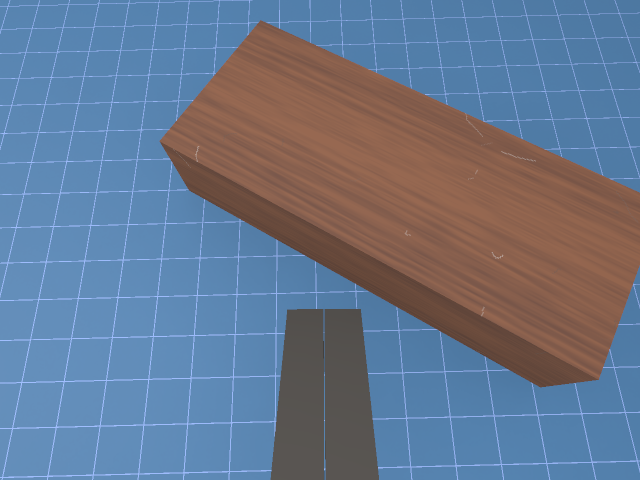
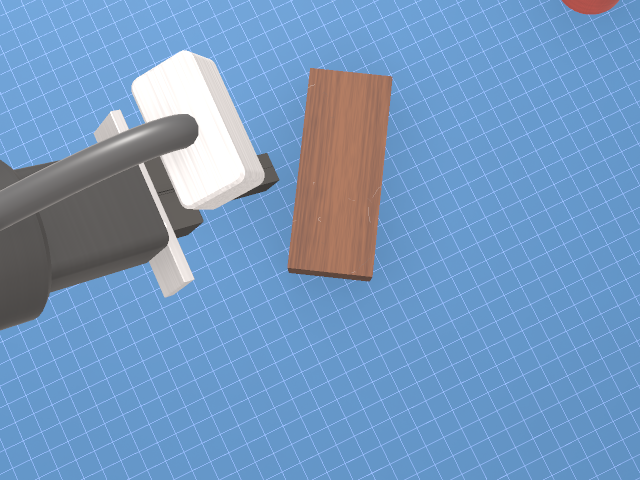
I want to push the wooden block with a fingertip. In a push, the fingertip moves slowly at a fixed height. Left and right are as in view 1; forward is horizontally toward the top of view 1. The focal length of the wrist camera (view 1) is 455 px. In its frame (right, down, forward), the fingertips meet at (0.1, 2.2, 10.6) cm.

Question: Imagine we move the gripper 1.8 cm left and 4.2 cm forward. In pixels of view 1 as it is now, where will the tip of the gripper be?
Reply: (254, 176)

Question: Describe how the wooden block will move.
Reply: It slides, and turns clockwise by about 15° (seen from above).

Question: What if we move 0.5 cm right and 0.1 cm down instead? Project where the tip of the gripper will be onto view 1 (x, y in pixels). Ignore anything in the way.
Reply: (345, 333)

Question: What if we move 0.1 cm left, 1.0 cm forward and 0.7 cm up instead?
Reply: (317, 280)

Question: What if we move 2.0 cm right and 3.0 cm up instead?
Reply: (439, 303)

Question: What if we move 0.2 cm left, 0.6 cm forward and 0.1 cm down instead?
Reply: (315, 309)
